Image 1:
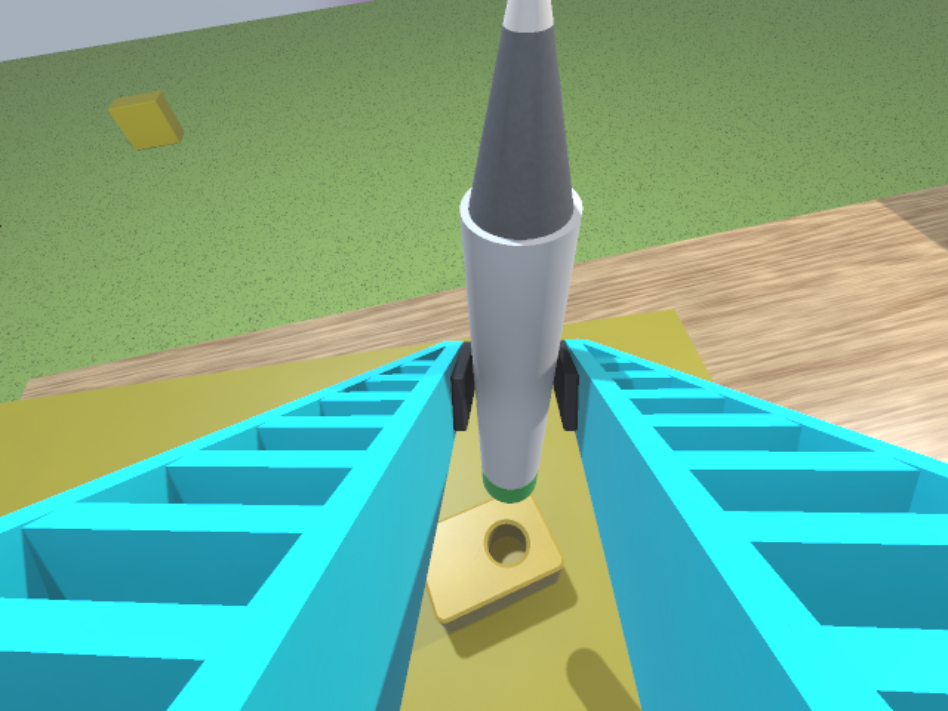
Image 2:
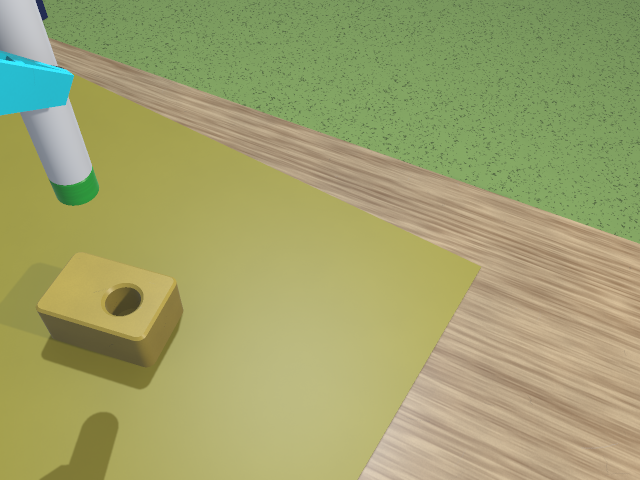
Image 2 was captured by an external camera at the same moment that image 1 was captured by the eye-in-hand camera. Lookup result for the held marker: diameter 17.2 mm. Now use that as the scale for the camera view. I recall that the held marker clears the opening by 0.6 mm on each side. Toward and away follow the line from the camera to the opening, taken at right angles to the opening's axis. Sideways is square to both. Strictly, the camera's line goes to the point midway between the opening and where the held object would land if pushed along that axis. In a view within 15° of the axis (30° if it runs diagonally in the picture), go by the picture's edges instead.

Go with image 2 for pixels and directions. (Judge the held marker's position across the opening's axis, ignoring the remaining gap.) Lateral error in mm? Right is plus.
-1 mm
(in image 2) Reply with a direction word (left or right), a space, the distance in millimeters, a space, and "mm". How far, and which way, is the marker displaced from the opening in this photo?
left 1 mm
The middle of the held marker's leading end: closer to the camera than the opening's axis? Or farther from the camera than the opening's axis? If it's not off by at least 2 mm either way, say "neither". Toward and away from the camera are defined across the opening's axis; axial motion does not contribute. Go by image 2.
Closer
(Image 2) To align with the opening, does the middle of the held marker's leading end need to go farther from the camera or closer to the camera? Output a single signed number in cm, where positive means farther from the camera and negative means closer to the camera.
0.3
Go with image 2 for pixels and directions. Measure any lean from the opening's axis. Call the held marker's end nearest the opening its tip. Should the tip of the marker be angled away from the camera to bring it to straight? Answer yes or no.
no
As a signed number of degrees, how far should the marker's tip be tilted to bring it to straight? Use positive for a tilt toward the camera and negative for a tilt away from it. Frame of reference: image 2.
+2.1°
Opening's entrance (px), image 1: (506, 542)
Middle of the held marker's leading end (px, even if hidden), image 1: (509, 477)
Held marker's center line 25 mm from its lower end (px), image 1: (510, 443)
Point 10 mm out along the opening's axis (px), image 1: (506, 536)
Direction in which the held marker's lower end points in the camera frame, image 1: [0.05, 0.60, 0.80]
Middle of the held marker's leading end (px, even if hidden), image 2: (78, 191)
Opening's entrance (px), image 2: (122, 299)
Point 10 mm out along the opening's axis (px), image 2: (118, 288)
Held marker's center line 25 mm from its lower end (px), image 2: (60, 147)
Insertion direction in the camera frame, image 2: [-0.04, 0.65, 0.76]
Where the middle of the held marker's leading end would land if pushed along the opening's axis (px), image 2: (121, 305)
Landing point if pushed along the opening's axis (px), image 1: (512, 548)
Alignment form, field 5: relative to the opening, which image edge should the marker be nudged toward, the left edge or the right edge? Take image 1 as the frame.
Left edge
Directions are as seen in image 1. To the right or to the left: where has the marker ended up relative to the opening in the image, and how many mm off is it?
To the right, 3 mm
